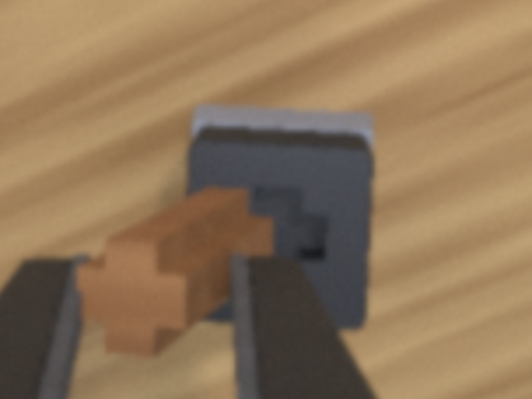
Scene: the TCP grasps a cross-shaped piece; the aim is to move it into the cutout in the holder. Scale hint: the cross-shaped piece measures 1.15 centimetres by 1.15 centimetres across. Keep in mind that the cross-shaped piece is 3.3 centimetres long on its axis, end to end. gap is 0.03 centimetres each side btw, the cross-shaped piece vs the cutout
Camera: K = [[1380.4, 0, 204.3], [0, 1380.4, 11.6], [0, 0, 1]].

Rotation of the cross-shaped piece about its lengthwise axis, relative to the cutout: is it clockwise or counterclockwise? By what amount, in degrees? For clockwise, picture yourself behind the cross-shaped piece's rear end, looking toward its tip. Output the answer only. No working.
counterclockwise, 2°

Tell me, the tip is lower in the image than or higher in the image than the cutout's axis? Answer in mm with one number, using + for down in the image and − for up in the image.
-0.4

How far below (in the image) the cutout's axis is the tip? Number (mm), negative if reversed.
-0.4

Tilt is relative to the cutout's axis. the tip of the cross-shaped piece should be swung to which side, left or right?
left

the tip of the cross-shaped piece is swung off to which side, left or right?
right

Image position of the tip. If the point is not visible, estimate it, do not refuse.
(227, 235)

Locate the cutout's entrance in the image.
(277, 235)

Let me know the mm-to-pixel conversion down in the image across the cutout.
8.0

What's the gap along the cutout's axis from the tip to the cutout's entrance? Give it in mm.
Unclear from nearly end-on: probably 0 to 11 mm. A look from the side would settle it.

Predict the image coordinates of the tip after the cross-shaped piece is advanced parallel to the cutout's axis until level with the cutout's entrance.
(228, 231)
